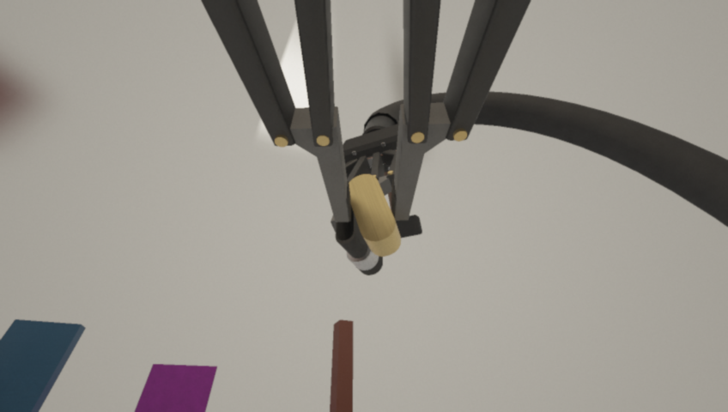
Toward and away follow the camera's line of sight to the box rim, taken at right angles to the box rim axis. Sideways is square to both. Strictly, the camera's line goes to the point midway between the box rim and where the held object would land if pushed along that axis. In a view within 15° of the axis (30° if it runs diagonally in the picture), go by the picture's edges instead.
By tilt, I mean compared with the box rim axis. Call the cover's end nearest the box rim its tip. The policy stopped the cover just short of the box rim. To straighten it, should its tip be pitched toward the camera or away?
Its tip should be pitched toward the camera.
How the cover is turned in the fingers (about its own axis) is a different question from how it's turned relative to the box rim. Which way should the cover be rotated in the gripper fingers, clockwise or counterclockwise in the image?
Clockwise
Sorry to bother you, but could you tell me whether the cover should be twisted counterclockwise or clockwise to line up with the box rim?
Clockwise
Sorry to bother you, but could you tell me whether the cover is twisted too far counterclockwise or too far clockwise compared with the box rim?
Counterclockwise
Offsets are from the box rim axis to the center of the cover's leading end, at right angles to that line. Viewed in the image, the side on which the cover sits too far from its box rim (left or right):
Right
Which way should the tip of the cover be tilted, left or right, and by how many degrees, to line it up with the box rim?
Right, 4.2 degrees
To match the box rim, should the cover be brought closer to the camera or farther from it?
Farther
